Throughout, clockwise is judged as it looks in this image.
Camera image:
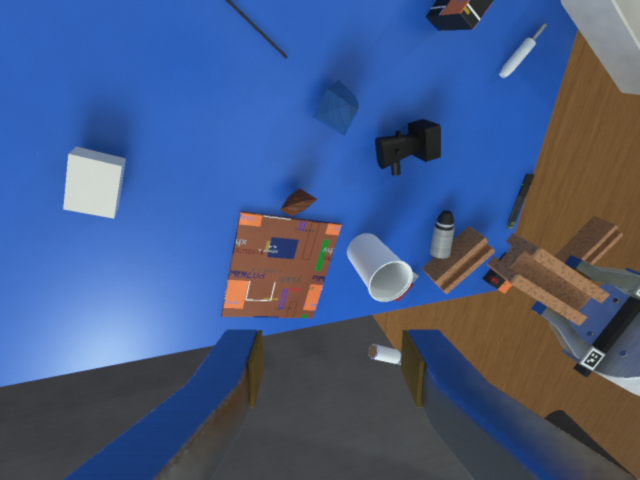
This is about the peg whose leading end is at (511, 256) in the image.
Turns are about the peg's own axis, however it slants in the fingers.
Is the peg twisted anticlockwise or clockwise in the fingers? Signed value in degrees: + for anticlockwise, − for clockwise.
-7
